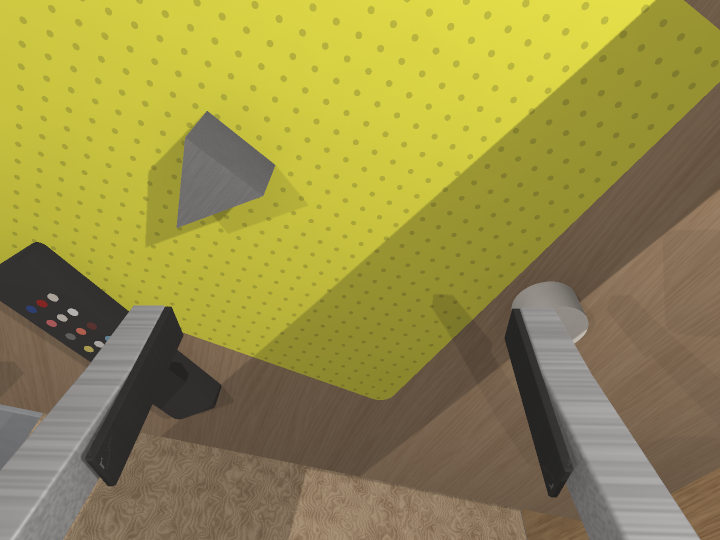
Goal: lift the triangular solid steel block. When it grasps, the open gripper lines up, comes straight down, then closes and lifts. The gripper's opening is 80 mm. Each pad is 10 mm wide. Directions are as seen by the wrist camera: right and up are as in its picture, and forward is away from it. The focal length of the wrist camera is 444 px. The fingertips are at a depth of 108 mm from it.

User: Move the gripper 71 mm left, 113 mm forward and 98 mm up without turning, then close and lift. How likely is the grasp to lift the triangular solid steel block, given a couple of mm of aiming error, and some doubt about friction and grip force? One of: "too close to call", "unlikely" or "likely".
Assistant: unlikely
